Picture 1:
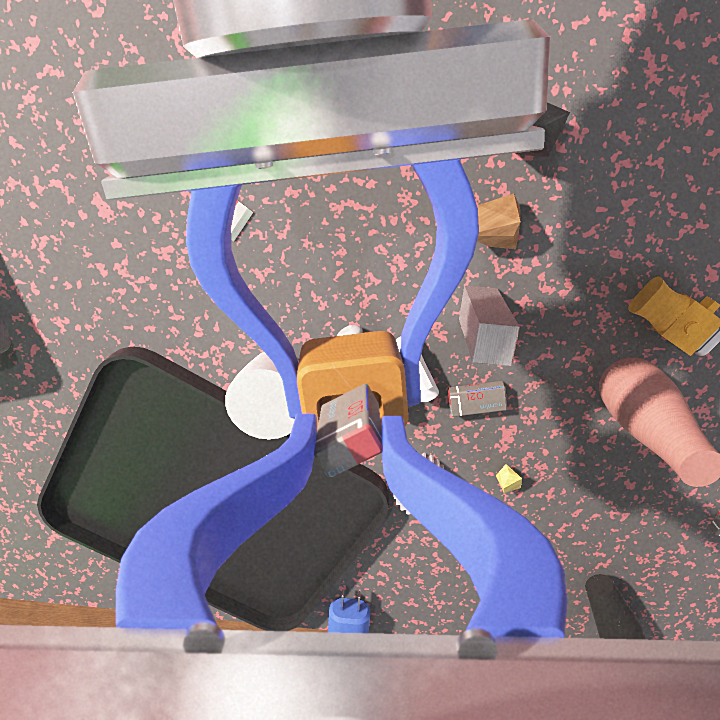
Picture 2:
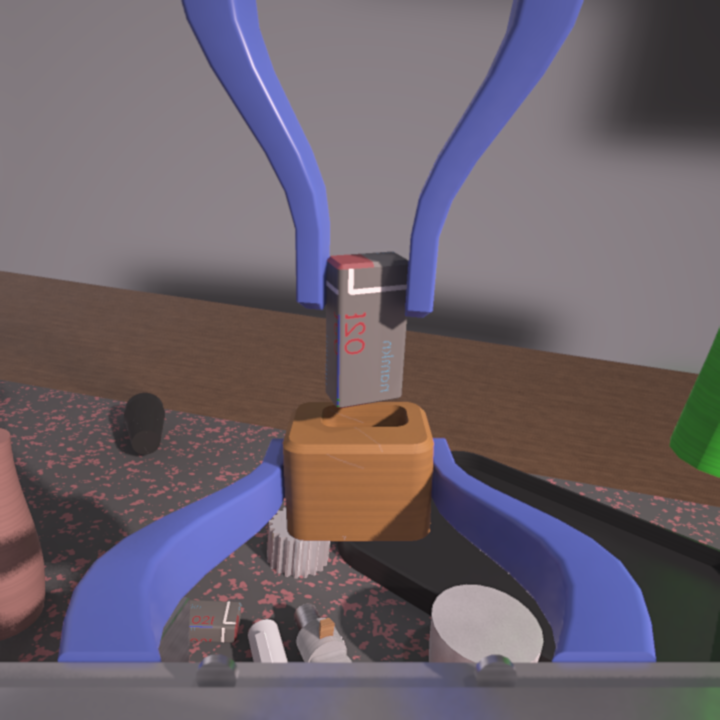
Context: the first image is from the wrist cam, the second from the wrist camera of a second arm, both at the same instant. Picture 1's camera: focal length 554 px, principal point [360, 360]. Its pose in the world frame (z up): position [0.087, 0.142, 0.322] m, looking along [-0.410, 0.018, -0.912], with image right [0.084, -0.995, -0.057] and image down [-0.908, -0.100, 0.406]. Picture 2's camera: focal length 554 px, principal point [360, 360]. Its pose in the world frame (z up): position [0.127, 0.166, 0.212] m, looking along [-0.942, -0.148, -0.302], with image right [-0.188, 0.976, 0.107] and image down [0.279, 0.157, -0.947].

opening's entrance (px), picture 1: [350, 412]
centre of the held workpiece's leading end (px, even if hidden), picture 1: [350, 405]
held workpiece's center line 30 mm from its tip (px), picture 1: [348, 443]
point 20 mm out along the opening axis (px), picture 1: [352, 442]
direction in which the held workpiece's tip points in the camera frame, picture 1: [0.00, -0.28, 0.96]
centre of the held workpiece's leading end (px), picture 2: [363, 396]
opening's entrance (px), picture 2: [364, 415]
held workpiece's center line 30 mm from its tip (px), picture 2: [367, 281]
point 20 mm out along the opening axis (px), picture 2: [364, 343]
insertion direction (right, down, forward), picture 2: [0.00, 0.95, 0.30]
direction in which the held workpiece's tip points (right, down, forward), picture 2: [-0.03, 0.91, 0.42]
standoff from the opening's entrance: 8.2 mm
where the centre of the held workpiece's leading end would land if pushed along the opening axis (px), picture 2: [363, 426]
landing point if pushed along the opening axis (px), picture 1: [349, 394]
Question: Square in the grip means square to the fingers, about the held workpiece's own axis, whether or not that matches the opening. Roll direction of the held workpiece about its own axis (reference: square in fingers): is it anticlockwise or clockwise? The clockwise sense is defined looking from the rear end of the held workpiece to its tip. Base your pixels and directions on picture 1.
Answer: anticlockwise
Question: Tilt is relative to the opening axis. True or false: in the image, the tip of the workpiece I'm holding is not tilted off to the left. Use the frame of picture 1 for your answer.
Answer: True
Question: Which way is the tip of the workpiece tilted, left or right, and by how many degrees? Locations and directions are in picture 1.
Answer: Right, 2.1 degrees
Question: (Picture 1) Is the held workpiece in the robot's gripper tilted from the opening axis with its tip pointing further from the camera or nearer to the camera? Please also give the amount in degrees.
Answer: further, 7.4°
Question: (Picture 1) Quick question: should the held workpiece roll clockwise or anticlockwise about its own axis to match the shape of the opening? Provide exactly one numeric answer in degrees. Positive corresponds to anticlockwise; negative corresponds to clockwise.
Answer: -21.9
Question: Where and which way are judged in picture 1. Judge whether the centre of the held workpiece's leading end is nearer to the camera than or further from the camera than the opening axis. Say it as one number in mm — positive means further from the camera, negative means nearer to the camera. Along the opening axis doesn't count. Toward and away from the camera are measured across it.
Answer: -7.1
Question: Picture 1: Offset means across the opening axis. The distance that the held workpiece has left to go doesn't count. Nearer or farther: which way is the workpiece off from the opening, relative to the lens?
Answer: Nearer
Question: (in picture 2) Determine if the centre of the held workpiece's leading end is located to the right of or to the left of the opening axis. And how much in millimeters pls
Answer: left, 0.4 mm
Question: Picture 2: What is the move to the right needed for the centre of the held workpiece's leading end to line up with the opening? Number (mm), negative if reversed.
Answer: 0.4
